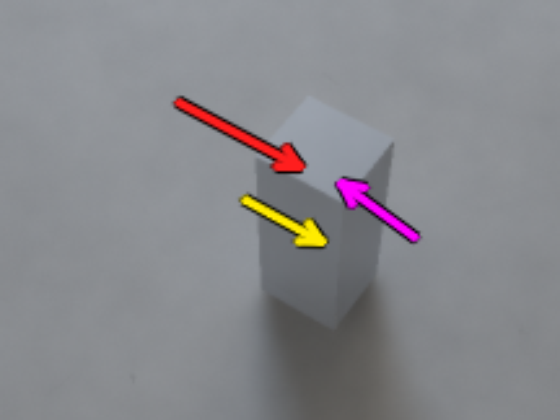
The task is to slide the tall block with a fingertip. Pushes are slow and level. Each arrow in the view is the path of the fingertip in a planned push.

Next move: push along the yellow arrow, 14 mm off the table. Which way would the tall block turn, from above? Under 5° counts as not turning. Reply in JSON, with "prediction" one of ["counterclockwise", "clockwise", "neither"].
{"prediction": "clockwise"}
